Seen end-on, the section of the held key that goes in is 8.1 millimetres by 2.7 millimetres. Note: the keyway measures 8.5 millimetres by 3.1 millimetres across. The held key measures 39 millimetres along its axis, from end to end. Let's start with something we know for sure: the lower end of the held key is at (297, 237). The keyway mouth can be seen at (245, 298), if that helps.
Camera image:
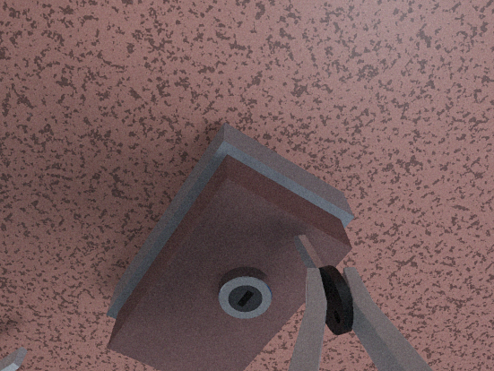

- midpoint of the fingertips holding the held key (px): (330, 280)
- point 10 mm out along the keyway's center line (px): (246, 316)
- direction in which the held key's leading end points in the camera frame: [-0.31, -0.56, 0.77]
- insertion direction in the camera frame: [-0.02, -0.42, 0.91]
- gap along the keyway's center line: 4.0 mm
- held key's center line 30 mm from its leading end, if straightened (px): (310, 292)
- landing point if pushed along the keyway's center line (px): (296, 231)
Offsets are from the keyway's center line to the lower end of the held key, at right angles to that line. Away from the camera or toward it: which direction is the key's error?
Toward the camera.
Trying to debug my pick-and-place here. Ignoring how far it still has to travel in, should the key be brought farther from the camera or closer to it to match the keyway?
Farther
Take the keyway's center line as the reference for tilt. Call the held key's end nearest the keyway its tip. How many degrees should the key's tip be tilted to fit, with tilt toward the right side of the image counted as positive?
15.1°
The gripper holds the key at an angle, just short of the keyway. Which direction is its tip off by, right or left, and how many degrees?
Left, 15.1 degrees
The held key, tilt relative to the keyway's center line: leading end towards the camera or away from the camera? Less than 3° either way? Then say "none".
towards
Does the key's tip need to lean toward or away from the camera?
It needs to lean away from the camera.
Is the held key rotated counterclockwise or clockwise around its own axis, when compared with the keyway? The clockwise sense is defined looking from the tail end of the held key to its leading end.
counterclockwise
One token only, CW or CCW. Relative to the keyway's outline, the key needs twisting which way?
CW
